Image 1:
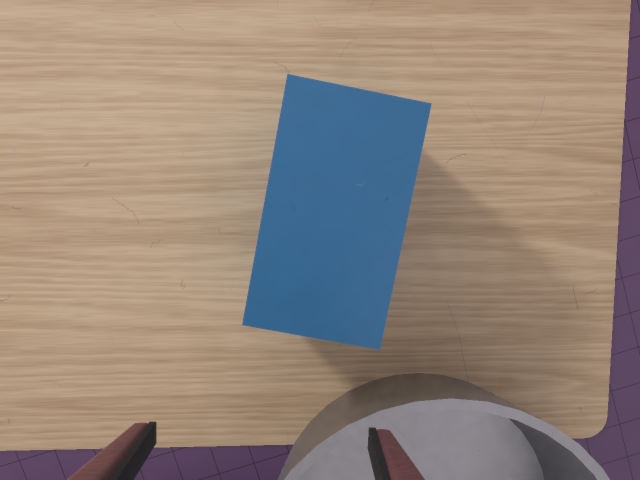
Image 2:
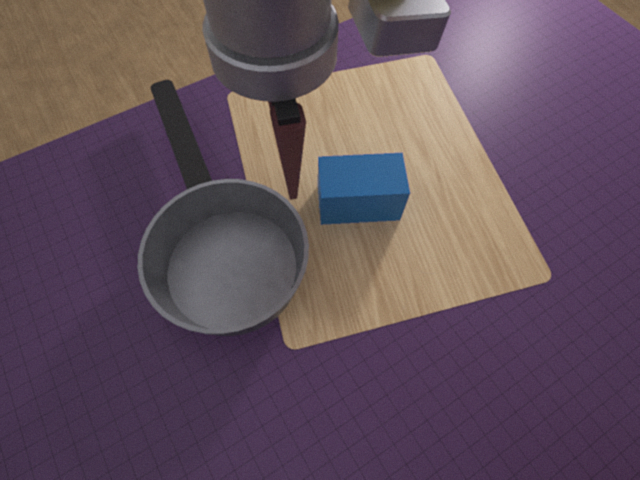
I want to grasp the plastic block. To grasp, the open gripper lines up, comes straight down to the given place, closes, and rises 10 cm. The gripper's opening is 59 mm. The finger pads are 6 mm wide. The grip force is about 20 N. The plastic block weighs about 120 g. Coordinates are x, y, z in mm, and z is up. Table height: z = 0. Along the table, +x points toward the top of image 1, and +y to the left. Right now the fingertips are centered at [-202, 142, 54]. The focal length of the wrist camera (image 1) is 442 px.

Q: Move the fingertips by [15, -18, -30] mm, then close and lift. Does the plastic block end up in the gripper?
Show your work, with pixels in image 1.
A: Open fingertips: [237, 345] and [407, 350]
Their height above the table: 25 mm
Way in: clear.
Between the pads: nothing. They close 4 mm to the side of it.
Answer: No

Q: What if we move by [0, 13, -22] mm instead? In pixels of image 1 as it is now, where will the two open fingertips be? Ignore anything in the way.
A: [141, 397] and [321, 402]

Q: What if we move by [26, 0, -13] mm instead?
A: [168, 328] and [363, 334]

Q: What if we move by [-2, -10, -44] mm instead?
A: [222, 376] and [377, 381]
